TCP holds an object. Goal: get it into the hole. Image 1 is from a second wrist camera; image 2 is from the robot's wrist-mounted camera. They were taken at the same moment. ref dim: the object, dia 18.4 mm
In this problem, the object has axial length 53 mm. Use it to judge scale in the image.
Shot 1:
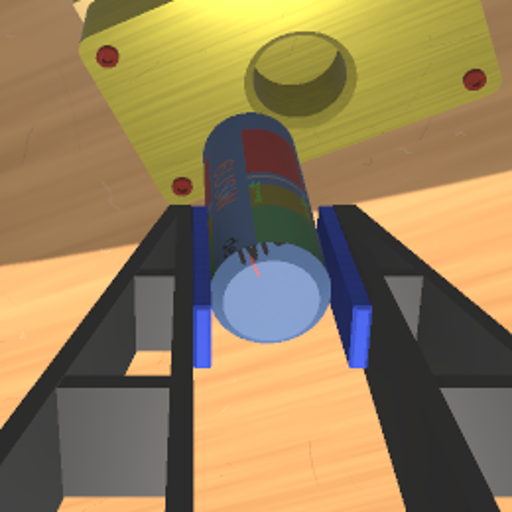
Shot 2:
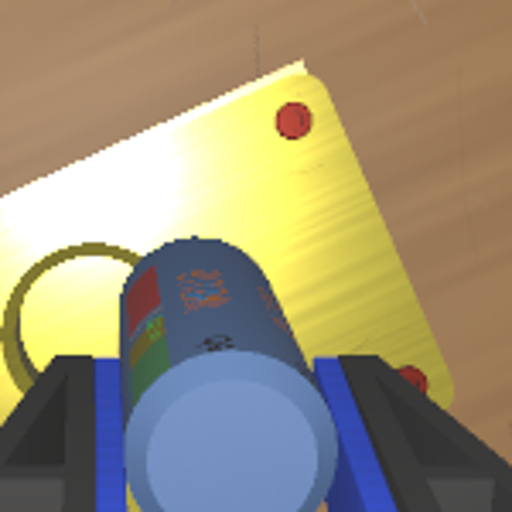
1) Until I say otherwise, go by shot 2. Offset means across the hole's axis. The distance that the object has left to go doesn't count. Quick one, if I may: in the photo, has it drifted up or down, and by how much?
Up, 4.9 mm
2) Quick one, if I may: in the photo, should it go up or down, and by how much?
Down, 4.9 mm
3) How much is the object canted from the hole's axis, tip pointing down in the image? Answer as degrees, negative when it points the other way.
-9.2
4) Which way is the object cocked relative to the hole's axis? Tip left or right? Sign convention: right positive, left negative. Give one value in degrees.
0.4
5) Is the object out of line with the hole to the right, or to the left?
right
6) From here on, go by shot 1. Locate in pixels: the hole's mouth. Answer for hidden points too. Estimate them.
[300, 82]
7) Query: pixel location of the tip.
[248, 151]
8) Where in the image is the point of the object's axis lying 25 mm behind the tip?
[257, 211]
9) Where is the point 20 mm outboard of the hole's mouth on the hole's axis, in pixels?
[310, 133]
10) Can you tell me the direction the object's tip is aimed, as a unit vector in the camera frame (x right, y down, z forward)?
[-0.01, -0.47, 0.88]
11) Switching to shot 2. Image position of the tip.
[195, 309]
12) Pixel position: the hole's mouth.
[93, 335]
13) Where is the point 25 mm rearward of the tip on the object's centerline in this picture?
[209, 369]
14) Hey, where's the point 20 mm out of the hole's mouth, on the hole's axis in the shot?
[94, 352]
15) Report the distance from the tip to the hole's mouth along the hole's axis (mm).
19.0 mm
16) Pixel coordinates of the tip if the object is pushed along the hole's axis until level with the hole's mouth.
[185, 297]
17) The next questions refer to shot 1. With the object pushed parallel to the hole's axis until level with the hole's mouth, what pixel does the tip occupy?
[244, 101]
